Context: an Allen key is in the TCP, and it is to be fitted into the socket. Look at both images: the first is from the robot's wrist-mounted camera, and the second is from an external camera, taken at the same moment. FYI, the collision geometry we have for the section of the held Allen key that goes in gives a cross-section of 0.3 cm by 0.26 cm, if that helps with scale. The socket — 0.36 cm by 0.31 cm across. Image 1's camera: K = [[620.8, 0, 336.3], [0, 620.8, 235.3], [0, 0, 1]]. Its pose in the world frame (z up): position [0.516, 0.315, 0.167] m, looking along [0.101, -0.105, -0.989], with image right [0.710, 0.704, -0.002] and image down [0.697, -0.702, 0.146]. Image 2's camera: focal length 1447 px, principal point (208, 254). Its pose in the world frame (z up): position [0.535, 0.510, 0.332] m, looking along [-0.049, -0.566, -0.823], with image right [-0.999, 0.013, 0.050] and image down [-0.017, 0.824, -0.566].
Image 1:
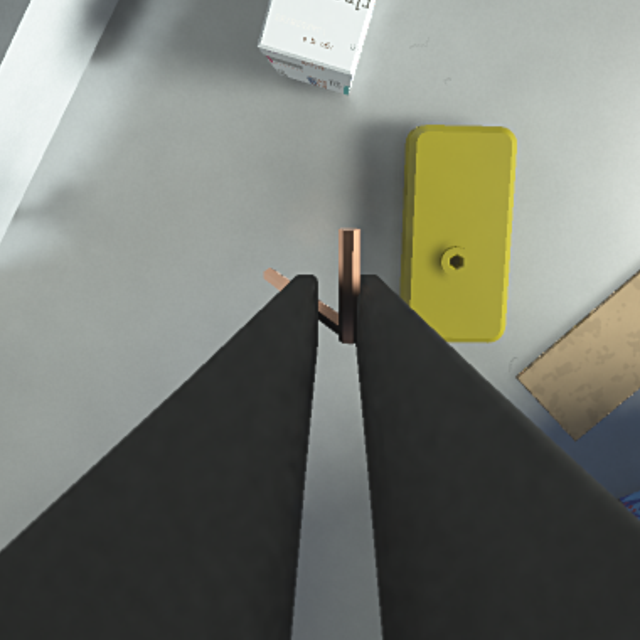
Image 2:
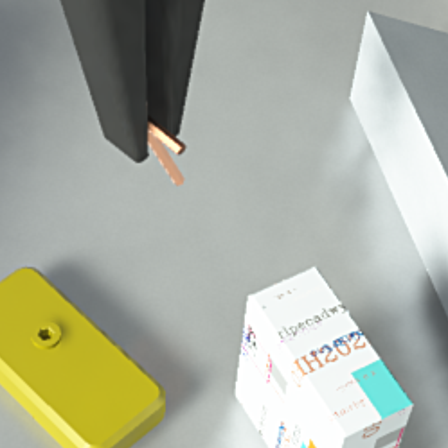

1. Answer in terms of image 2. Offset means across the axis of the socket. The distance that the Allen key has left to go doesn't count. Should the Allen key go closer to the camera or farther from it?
Closer
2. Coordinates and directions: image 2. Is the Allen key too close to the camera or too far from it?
Too far
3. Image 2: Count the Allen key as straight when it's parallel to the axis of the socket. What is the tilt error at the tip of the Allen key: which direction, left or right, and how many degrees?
Right, 16°
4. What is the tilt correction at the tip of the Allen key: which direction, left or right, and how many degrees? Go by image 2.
Left, 16°
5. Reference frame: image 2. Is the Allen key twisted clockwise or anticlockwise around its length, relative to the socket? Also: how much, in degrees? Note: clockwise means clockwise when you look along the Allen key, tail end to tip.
Hard to tell from this view: somewhere between 8° clockwise and 26° anticlockwise. I'd look again from closer, or from another side.
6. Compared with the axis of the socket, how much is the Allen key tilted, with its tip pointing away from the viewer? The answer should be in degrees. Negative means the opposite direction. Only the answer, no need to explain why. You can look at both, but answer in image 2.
+15
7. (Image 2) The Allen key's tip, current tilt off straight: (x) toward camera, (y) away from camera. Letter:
y
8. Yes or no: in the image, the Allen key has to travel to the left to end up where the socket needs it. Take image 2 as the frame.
Yes
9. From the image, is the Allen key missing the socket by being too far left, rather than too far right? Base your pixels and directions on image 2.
No
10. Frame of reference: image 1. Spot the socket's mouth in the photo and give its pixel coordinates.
(456, 262)
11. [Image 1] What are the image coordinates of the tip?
(269, 274)
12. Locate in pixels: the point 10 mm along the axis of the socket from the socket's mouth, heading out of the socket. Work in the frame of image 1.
(464, 269)
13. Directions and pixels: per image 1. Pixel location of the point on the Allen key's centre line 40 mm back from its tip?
(341, 325)
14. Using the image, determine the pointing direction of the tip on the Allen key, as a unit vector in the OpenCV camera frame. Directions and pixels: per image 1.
[-0.37, -0.14, 0.92]
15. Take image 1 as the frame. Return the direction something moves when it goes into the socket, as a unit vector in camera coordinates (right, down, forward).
[0.00, -0.15, 0.99]
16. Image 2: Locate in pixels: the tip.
(179, 180)
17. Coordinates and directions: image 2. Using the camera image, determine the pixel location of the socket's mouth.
(46, 333)
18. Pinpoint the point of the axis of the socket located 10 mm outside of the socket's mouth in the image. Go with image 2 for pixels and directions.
(44, 313)
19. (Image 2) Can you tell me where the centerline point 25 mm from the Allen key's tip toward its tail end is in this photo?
(154, 142)
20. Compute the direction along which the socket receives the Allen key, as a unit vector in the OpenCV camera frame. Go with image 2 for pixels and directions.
[-0.05, 0.57, 0.82]
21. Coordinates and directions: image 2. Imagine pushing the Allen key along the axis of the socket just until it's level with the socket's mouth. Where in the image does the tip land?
(175, 242)
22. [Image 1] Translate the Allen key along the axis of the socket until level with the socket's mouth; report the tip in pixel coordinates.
(281, 252)
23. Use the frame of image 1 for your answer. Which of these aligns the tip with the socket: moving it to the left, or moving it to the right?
right
